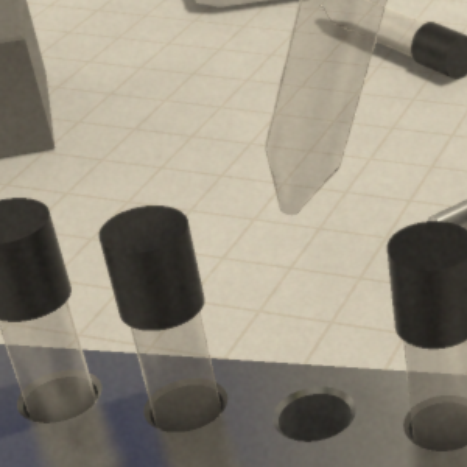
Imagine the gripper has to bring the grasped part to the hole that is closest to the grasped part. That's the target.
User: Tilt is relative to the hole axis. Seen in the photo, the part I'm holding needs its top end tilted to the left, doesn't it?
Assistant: Yes

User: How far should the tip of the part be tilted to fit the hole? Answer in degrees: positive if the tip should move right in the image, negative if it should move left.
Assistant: +19°

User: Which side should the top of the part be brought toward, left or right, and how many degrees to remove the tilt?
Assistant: Left, 19°

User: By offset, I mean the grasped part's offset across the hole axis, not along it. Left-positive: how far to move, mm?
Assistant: 0.8 mm

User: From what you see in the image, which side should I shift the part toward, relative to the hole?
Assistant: The left

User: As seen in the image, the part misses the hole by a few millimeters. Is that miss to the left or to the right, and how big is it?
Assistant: To the right, 0.8 mm

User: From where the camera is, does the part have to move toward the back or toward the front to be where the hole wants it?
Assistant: back

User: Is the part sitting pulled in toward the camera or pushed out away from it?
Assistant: Pulled in toward the camera, 0.7 mm.
